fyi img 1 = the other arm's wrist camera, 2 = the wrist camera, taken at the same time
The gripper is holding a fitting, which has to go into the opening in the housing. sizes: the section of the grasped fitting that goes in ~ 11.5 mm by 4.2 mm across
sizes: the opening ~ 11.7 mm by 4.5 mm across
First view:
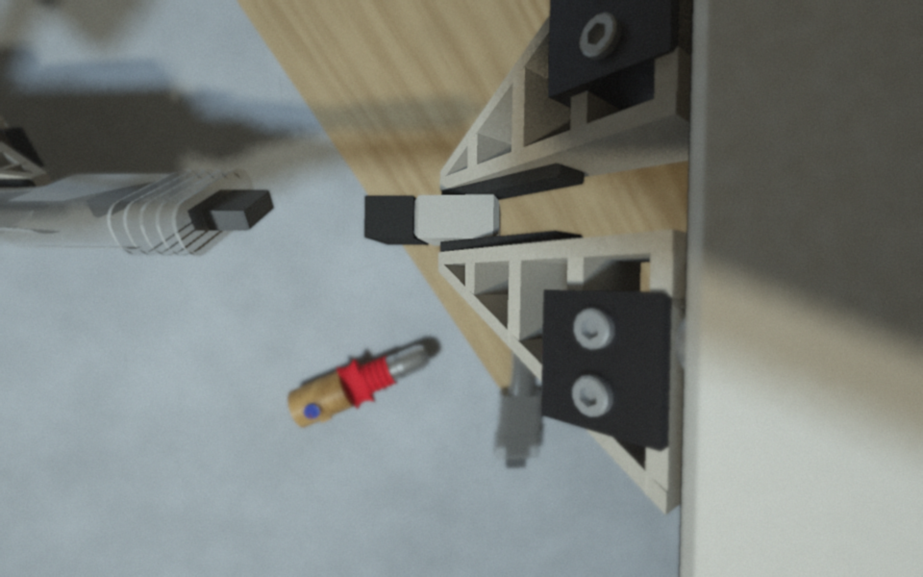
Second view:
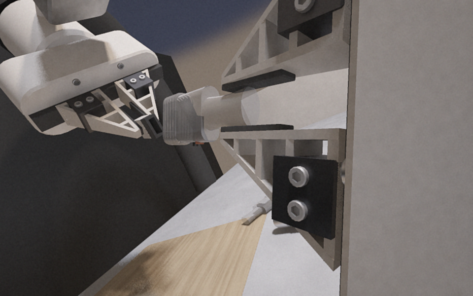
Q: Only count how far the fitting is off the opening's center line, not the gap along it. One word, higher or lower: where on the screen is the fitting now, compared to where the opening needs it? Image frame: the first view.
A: higher
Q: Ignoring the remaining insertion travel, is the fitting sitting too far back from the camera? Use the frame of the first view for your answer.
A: No.
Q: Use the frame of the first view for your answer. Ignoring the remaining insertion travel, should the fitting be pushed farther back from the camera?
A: Yes.
